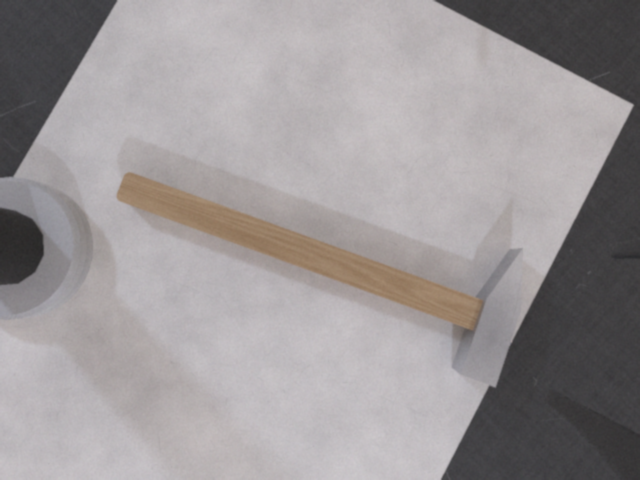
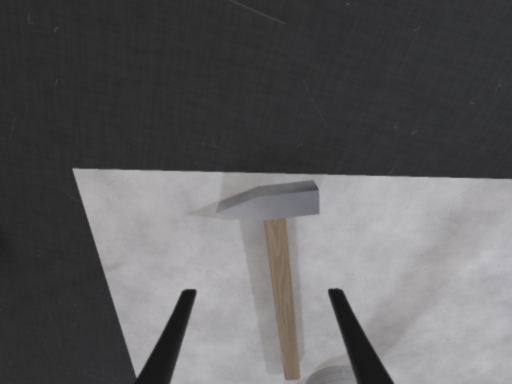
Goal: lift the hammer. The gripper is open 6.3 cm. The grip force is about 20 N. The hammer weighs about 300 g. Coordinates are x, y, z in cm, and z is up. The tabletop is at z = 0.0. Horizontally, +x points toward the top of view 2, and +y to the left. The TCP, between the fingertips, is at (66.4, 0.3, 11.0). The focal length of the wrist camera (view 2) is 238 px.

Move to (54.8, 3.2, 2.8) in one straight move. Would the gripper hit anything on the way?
No

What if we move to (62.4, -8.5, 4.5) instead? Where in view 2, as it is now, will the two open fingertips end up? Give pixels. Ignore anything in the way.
(331, 266) and (411, 265)

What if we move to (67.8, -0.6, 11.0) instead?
(212, 268) and (351, 267)
